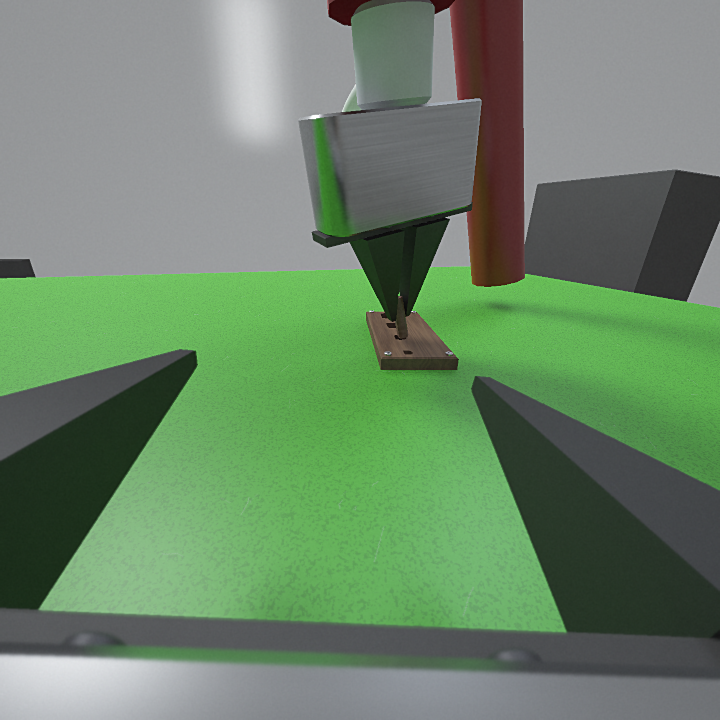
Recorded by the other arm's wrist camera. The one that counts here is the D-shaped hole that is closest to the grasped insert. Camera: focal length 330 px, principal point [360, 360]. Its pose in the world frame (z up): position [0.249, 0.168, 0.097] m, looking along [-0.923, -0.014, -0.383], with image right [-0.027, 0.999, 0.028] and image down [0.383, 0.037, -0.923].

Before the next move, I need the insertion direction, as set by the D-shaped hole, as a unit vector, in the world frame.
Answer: [0.00, 0.00, -1.00]

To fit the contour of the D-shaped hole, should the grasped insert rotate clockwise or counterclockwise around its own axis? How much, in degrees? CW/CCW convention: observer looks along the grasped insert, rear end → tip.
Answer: Hard to tell from this view: somewhere between 30 degrees clockwise and 6 degrees counterclockwise. A closer look or another angle would help.

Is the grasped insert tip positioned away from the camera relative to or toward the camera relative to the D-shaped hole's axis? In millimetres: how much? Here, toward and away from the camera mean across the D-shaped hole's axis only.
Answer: Unclear from this view: somewhere between 4.0 mm toward and 8.0 mm away. A closer look or another angle would help.

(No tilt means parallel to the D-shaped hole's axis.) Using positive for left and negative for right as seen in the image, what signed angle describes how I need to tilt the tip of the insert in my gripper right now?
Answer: 13°

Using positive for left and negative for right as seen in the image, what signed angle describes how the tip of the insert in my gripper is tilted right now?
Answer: -13°

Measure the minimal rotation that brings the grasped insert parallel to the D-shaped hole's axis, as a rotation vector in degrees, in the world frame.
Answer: [-13, -2, 0]

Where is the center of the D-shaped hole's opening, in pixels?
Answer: [399, 337]

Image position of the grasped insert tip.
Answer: [402, 336]

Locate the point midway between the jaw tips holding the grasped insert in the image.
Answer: [399, 317]

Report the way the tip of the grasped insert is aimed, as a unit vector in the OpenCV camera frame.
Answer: [0.21, 0.90, 0.39]

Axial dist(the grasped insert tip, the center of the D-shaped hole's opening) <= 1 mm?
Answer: yes

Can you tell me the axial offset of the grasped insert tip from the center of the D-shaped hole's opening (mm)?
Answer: 0.8

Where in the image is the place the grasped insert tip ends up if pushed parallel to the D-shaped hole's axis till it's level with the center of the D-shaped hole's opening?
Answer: [402, 337]
